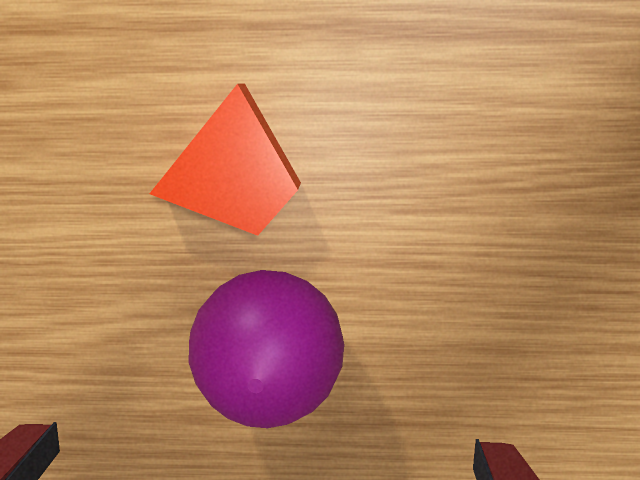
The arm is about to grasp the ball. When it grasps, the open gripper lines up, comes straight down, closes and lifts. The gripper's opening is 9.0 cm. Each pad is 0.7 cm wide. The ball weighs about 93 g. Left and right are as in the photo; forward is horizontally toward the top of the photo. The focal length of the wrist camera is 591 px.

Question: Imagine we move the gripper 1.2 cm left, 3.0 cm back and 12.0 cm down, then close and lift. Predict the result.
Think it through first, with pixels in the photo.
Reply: Open fingertips: [171, 333] and [382, 340]
Their height above the table: 3.6 cm
Way in: clear.
The fingers overlap it by 3.0 cm from their tips.
Width at the pads: 6.5 cm
Once gripped, the pads press on it about 15° from head-on.
Weight: about 93 g
Center of mass: [267, 347], 0.7 cm horizontally from the middle of where it's gripped
The pads can hold that.
Answer: It's held firmly, and lifts cleanly.

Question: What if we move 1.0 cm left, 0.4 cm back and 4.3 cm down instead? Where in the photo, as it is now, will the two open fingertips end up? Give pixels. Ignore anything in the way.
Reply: [96, 359] and [406, 370]

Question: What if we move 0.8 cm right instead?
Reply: [94, 437] and [512, 454]
